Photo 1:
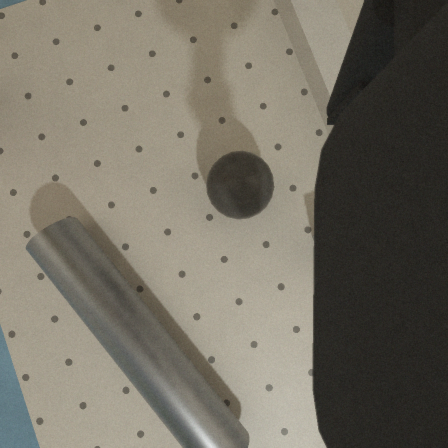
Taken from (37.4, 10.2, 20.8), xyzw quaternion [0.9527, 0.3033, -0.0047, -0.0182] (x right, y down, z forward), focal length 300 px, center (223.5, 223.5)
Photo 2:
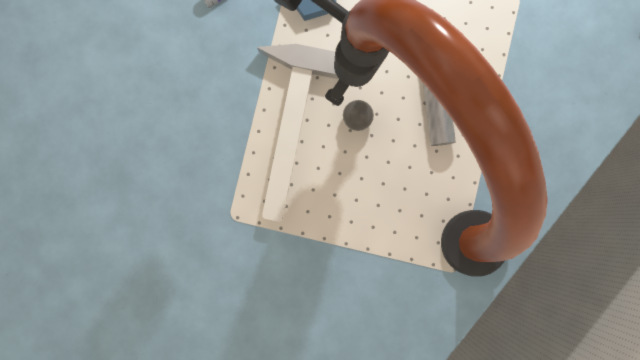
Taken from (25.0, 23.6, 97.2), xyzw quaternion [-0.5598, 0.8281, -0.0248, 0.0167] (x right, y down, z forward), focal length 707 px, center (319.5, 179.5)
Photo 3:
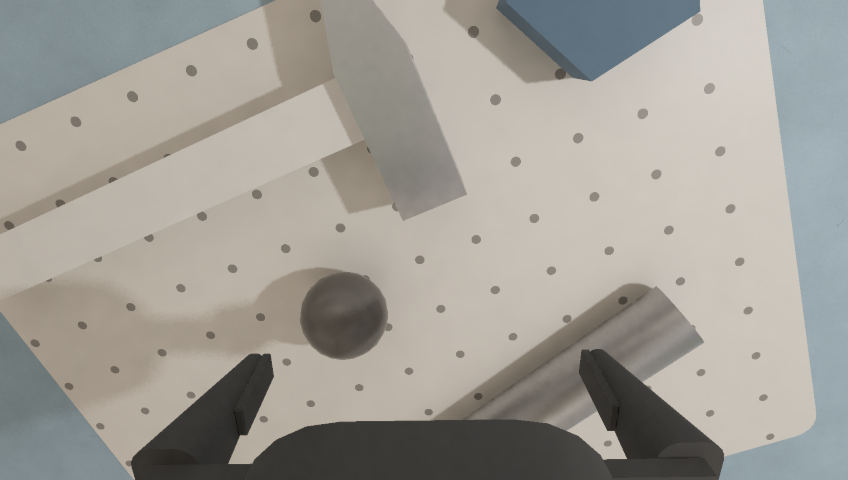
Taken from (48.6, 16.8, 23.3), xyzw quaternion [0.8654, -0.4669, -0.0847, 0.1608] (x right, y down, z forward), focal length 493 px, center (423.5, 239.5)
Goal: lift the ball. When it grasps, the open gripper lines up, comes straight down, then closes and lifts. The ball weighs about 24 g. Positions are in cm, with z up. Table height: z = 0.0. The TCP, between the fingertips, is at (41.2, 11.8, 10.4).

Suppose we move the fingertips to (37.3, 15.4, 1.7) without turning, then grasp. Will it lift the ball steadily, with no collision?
No

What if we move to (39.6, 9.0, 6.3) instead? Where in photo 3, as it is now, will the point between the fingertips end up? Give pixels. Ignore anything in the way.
(461, 361)

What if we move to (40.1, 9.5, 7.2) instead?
(459, 361)

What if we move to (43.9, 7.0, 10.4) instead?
(603, 371)

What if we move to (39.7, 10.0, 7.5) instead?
(443, 366)
